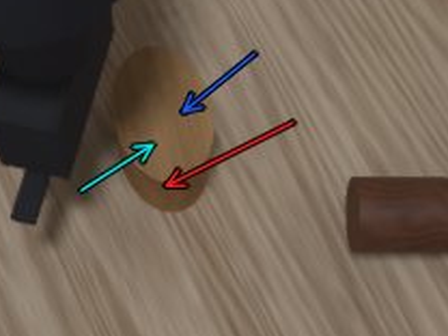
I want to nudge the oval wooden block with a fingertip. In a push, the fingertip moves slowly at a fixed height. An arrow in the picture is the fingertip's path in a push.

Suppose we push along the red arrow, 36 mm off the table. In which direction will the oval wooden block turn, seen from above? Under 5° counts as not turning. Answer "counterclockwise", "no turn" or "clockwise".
clockwise
